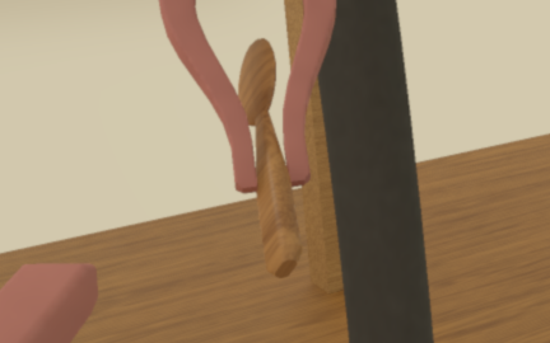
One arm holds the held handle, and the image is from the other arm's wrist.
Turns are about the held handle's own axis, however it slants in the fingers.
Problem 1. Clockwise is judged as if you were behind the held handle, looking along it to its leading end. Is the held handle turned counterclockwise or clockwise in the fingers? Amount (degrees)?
30 degrees counterclockwise
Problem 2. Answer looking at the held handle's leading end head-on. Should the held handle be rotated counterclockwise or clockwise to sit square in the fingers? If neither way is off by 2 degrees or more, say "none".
counterclockwise
